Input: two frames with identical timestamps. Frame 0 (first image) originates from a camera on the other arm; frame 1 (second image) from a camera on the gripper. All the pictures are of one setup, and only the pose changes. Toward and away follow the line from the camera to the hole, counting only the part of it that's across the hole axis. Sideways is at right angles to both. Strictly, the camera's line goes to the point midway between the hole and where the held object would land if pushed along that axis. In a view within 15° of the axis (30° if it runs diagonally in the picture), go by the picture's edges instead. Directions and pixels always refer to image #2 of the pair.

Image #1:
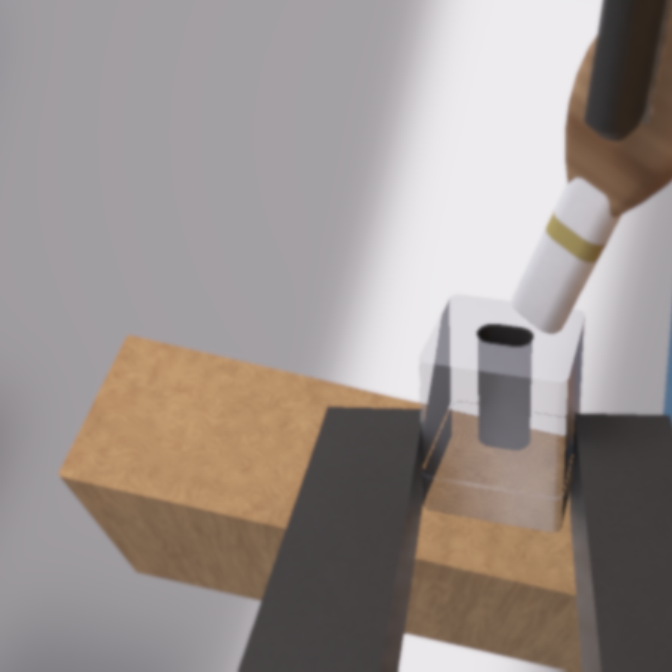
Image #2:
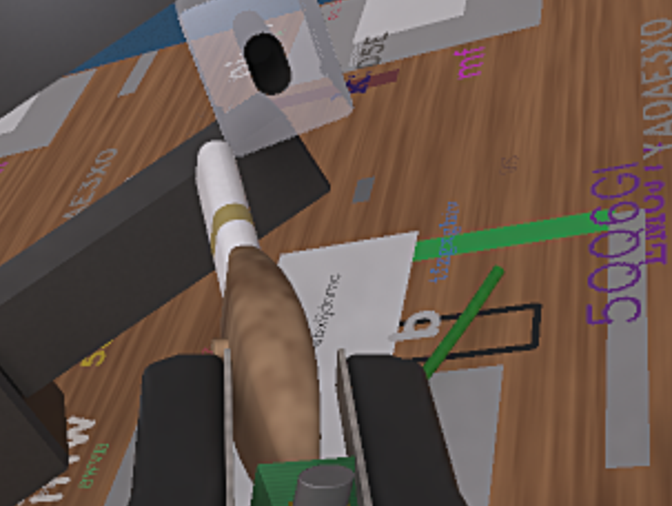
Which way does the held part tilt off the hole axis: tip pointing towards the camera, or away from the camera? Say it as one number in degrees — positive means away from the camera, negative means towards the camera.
-21
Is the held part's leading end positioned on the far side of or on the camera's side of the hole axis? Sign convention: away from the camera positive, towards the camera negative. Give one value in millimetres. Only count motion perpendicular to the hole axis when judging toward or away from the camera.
6.0
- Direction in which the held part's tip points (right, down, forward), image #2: [-0.19, -0.58, 0.79]
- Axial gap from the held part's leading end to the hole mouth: 10.9 mm

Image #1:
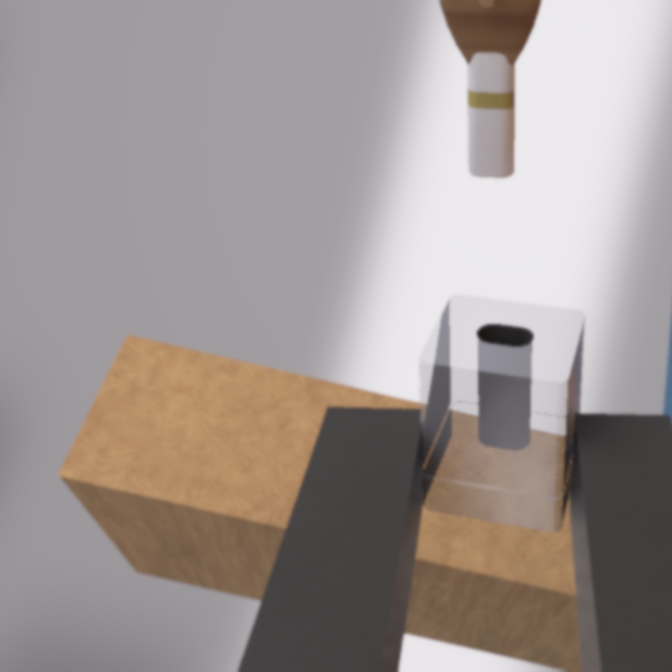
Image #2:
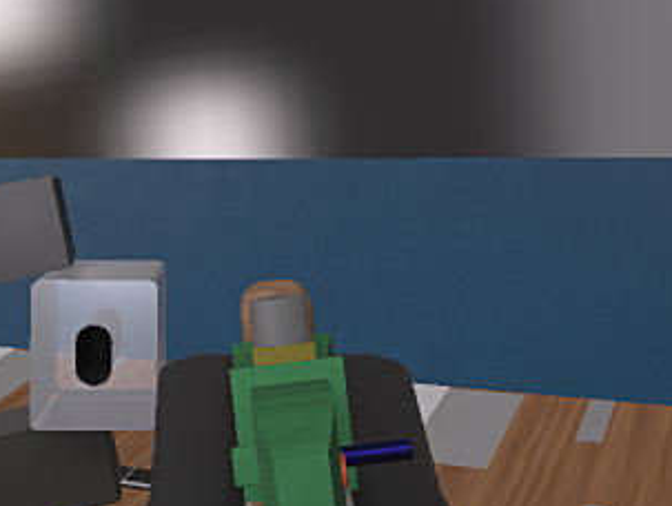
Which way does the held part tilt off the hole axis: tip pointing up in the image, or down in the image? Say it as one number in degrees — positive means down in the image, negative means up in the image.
0
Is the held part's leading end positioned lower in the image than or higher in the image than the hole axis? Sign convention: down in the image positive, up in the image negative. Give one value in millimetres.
-7.4
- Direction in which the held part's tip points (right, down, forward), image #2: [-0.01, 0.01, 1.00]
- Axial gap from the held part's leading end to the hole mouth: 12.9 mm

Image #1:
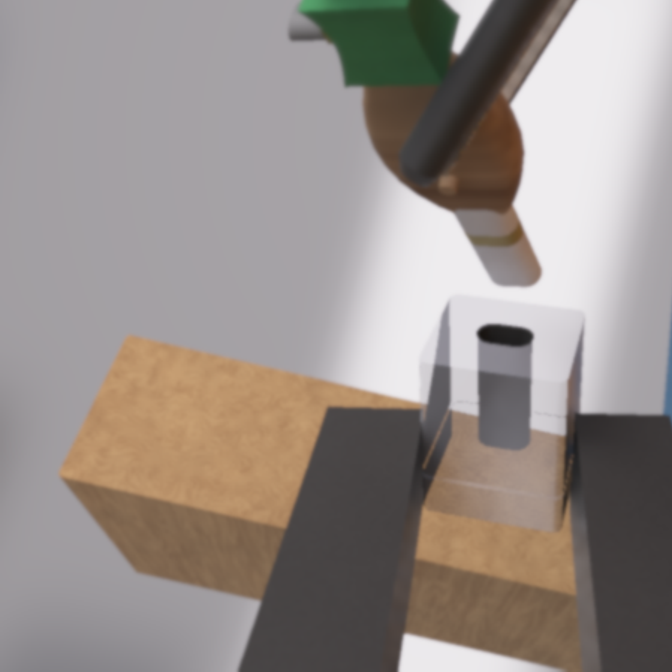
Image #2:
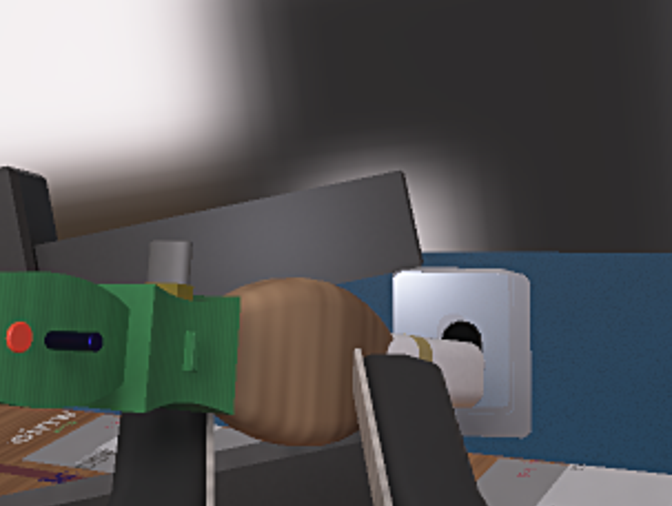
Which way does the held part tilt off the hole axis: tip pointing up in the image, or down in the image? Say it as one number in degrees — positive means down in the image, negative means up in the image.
7
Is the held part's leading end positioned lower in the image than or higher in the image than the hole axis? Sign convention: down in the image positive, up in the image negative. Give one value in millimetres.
1.4
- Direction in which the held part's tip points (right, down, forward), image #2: [0.64, 0.20, 0.74]
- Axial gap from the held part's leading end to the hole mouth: 9.7 mm

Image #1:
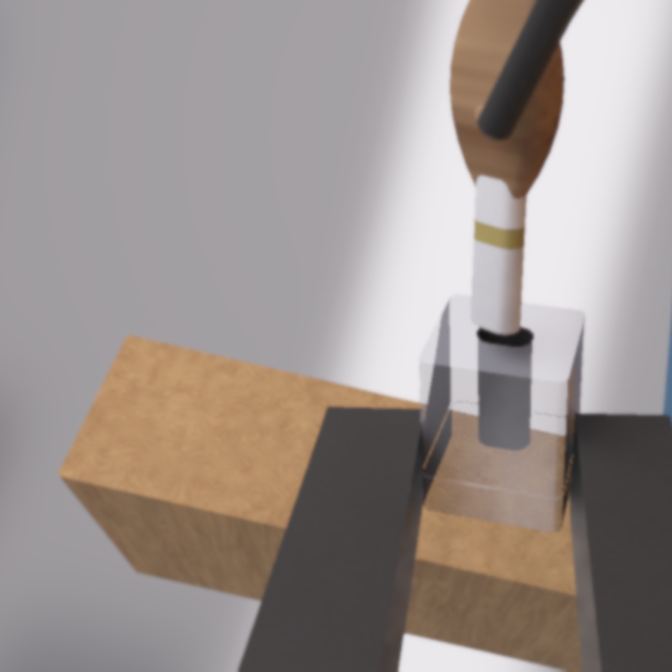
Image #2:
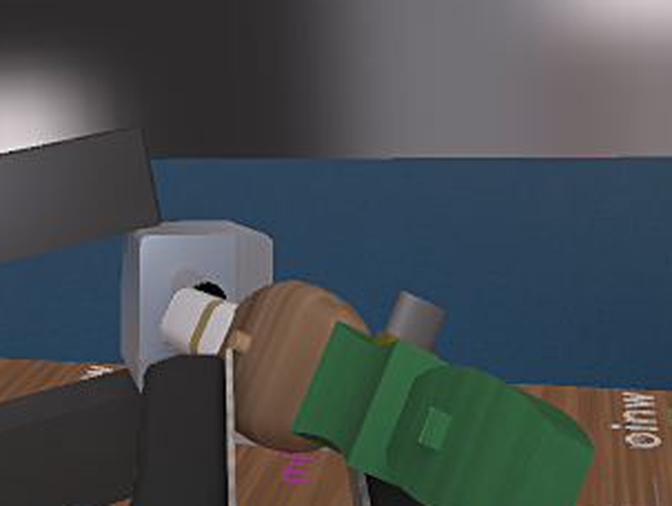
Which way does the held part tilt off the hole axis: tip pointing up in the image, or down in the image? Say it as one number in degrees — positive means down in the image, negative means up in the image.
0
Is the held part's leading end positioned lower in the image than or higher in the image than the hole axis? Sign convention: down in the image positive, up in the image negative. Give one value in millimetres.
-0.5
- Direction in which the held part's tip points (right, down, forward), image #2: [-0.37, 0.02, 0.93]
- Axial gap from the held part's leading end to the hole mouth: 4.2 mm

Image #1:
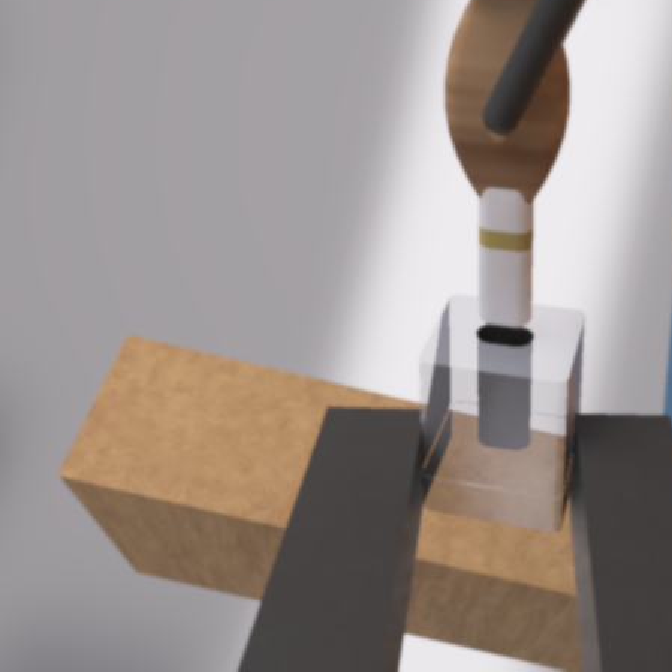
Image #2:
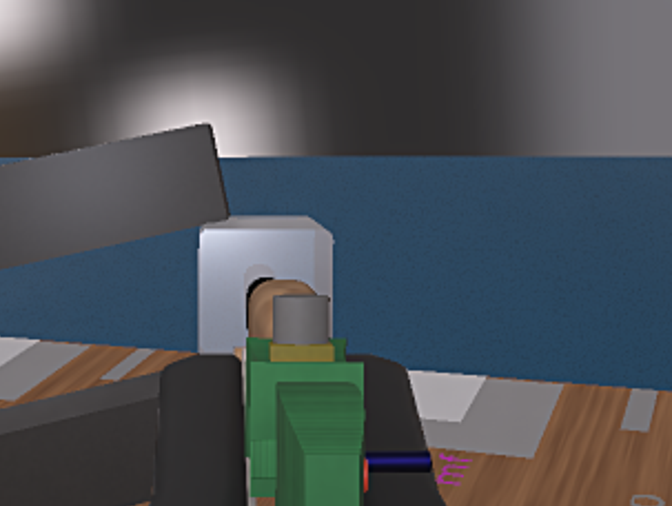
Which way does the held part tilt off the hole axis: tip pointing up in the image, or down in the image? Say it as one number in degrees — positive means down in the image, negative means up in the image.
0
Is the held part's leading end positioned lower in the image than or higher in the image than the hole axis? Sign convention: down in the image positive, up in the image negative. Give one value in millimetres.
0.0
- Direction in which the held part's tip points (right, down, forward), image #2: [-0.04, 0.01, 1.00]
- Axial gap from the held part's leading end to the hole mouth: 2.8 mm

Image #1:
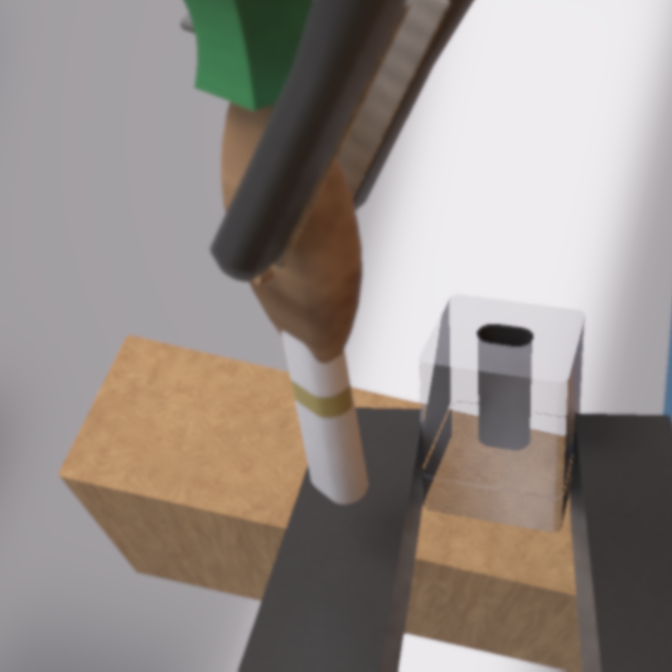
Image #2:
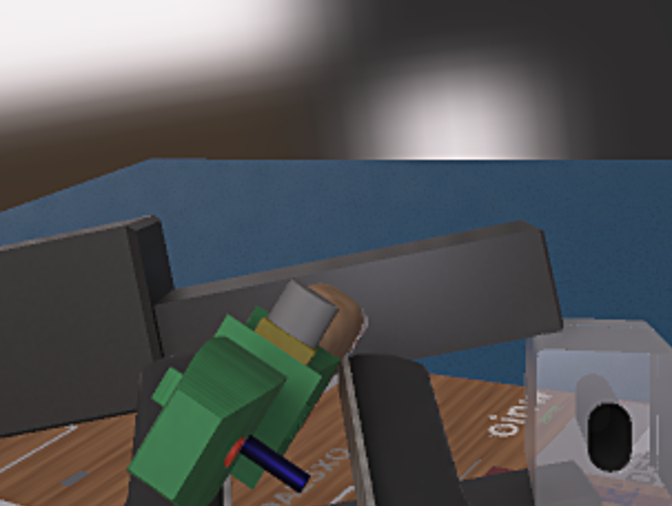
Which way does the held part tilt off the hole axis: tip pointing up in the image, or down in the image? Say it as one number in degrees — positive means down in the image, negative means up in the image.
4
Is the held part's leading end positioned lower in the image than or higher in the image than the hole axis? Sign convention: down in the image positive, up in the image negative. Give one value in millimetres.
-11.2
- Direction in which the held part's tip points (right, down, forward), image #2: [0.21, 0.09, 0.97]
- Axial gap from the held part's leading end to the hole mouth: 0.4 mm
